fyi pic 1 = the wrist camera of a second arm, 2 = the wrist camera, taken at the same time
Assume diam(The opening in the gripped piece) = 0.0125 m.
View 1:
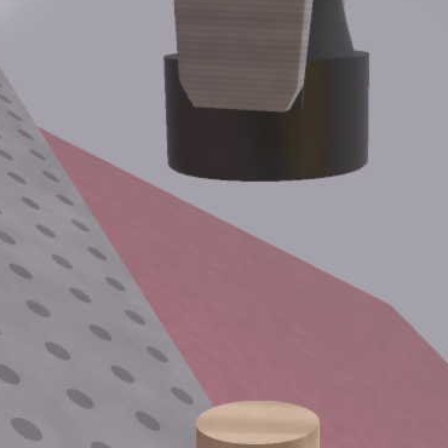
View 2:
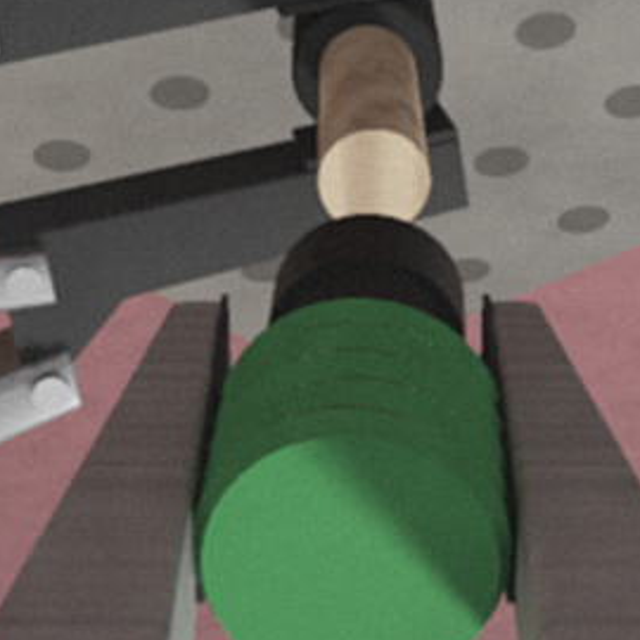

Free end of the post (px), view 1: (257, 421)
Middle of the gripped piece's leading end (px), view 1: (267, 164)
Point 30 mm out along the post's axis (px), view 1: (253, 98)
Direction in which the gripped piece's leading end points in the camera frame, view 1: [0.02, 0.97, 0.25]
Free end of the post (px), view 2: (374, 181)
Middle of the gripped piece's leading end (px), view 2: (368, 299)
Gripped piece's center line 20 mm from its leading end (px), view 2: (361, 410)
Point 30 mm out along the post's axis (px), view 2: (382, 314)
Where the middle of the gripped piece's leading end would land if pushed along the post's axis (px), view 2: (364, 194)
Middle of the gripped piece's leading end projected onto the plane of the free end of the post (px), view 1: (270, 425)
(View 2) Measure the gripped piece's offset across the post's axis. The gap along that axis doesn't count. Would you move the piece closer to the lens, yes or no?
Yes
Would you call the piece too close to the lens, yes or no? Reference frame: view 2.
No
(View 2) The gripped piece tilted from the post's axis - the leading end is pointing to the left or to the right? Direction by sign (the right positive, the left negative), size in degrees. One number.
3.0
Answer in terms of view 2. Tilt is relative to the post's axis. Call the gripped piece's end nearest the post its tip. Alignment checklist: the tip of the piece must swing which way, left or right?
left
